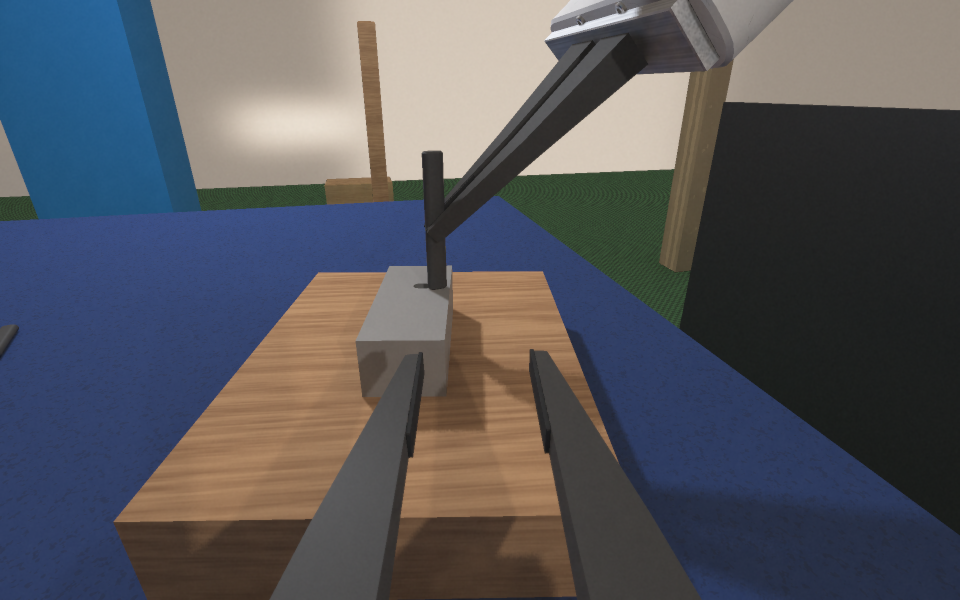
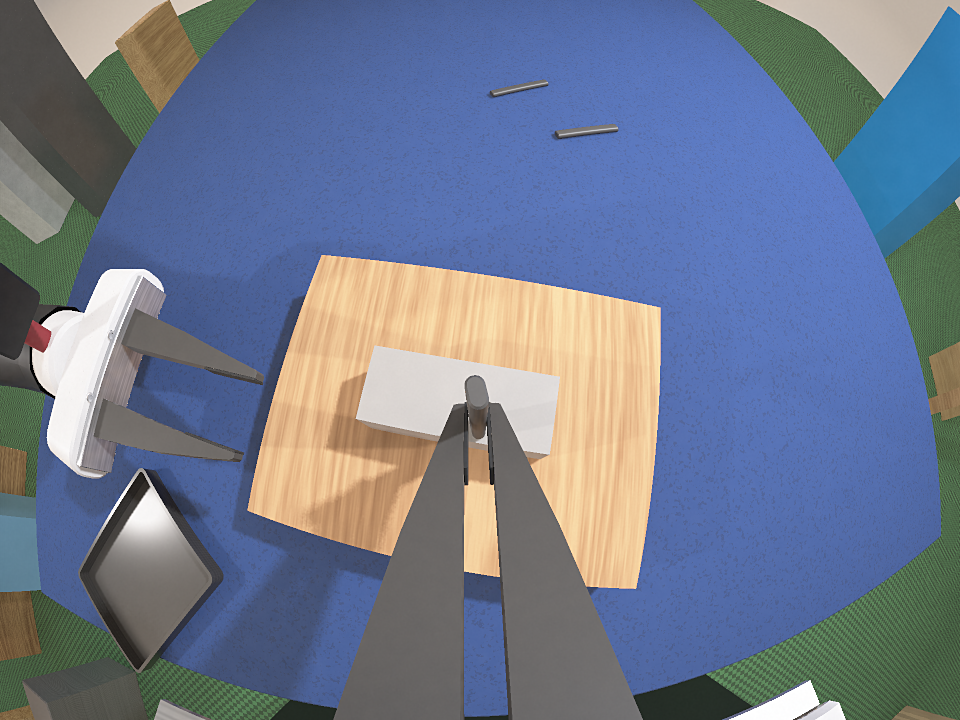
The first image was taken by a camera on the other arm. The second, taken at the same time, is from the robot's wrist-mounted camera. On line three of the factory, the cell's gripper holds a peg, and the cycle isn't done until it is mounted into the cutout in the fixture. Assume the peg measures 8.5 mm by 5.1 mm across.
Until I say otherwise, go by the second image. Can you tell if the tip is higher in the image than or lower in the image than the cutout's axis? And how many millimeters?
Lower, 5.8 mm

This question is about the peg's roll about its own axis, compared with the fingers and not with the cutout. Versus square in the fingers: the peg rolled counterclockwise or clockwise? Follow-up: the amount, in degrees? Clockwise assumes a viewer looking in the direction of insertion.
Counterclockwise, 11.8°

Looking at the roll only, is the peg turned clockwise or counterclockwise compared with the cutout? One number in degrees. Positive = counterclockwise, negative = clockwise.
23.5

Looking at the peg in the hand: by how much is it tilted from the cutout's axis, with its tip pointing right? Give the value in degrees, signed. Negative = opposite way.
0.0

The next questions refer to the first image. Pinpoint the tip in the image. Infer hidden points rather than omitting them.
(437, 287)

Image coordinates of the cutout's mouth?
(423, 285)

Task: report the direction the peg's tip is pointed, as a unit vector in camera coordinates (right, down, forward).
[0.00, 0.91, 0.41]

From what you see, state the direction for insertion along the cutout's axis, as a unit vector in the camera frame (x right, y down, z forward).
[0.00, 0.91, 0.41]

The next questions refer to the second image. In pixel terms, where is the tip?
(477, 428)

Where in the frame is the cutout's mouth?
(487, 413)

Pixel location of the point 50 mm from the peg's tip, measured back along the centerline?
(476, 399)

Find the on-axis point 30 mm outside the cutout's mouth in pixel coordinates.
(489, 395)

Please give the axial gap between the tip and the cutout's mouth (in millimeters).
0.1 mm

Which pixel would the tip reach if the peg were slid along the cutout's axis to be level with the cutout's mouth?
(477, 428)

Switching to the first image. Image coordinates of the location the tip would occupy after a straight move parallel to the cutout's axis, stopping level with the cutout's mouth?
(437, 287)

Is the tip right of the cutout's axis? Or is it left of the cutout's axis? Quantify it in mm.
Right, 6.1 mm
